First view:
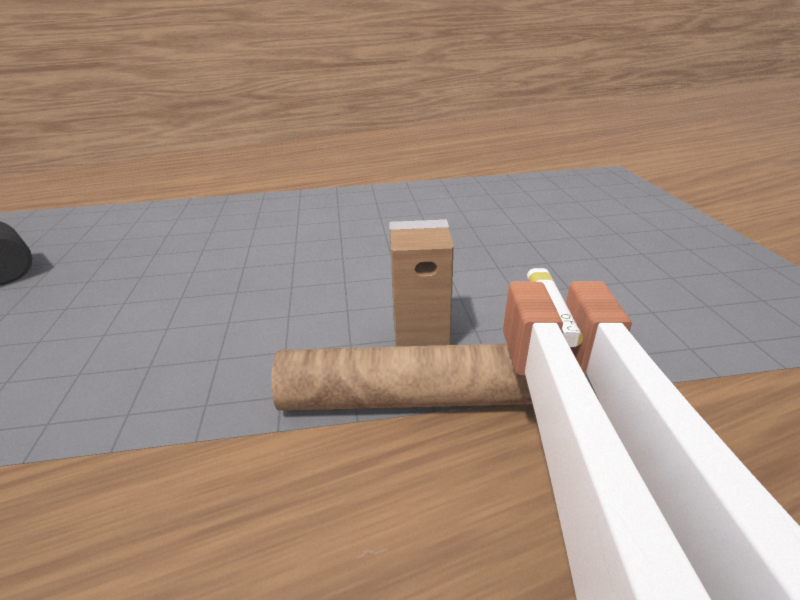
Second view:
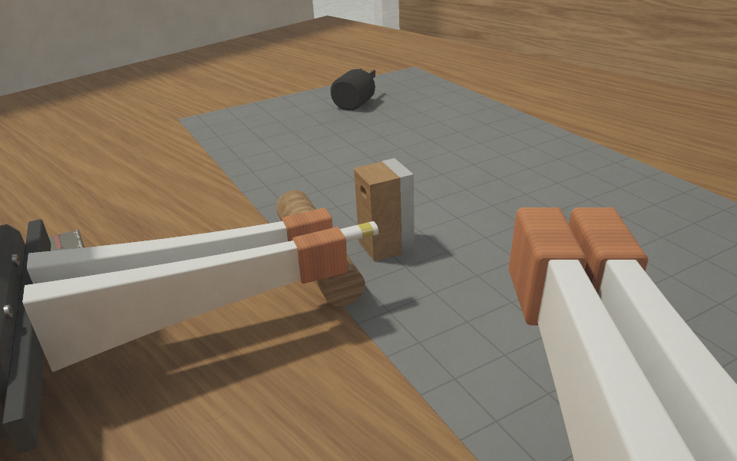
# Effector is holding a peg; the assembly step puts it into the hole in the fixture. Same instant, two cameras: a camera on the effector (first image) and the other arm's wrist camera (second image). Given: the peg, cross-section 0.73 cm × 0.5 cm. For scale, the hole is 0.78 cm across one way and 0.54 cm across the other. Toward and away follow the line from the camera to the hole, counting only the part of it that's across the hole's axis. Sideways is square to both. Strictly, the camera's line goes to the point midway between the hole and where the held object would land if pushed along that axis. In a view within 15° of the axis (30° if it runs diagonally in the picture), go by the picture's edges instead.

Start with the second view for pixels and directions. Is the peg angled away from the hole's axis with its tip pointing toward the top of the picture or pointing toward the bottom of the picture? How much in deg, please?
Down, 1.1°
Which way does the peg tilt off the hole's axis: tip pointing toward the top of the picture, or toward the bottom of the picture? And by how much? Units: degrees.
Down, 1.1°
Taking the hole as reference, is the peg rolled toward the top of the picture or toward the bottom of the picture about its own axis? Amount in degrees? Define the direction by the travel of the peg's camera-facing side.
Down, 1.8°
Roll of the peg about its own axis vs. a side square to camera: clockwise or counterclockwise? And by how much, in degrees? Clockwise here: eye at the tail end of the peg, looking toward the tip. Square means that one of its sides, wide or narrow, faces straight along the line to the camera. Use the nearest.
Unclear from this view: somewhere between 60.0° clockwise and 31.0° clockwise. A closer look or another angle would help.
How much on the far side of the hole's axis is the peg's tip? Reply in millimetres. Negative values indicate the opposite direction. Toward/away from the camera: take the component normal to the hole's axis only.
-32
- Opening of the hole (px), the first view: [426, 269]
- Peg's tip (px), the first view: [537, 275]
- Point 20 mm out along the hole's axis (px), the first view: [431, 298]
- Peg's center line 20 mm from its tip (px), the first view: [553, 307]
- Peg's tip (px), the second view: [375, 227]
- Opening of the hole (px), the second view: [363, 191]
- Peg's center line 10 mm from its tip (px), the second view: [354, 232]
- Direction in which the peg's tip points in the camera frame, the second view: [0.93, -0.23, 0.29]
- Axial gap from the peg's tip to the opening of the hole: 10 mm
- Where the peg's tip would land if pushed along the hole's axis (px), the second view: [394, 222]
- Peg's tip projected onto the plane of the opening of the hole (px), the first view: [530, 261]
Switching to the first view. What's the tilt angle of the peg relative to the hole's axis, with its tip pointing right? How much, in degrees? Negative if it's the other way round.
1.8
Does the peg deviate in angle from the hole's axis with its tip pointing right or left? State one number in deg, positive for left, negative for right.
-1.8
